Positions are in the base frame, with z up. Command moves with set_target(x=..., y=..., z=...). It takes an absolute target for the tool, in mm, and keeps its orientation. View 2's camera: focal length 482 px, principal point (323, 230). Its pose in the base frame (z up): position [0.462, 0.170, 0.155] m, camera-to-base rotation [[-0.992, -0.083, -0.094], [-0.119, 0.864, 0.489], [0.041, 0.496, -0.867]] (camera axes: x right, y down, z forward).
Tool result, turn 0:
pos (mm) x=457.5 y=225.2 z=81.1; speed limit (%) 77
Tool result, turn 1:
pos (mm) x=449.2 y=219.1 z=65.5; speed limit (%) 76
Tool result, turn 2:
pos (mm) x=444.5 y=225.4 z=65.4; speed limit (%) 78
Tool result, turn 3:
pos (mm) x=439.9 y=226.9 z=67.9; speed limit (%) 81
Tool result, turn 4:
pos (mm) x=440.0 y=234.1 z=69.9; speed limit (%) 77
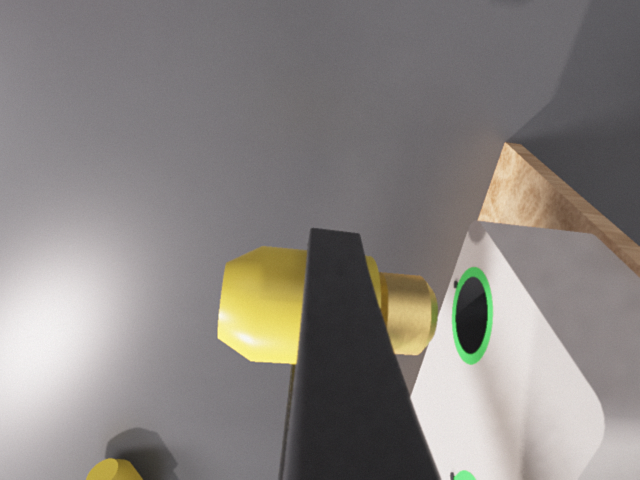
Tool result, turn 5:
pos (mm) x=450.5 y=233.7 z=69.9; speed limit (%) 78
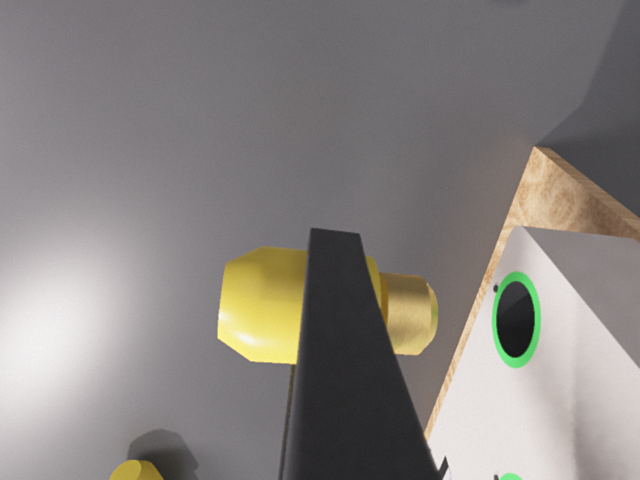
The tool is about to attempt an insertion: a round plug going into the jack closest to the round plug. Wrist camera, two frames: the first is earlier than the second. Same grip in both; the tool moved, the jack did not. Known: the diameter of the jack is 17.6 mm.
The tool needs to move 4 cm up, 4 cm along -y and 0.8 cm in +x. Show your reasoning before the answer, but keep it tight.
Now at x=450.5 y=233.7 z=69.9
Move by x=8.0 y=-40.0 z=40.0
x: 450.5 + 8.0 = 458.5
y: 233.7 - 40.0 = 193.7
z: 69.9 + 40.0 = 109.9
Final answer: set_target(x=458.5, y=193.7, z=109.9)
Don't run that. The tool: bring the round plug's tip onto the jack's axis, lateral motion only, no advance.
set_target(x=450.5, y=234.8, z=66.8)
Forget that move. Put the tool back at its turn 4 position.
set_target(x=440.0, y=234.1, z=69.9)
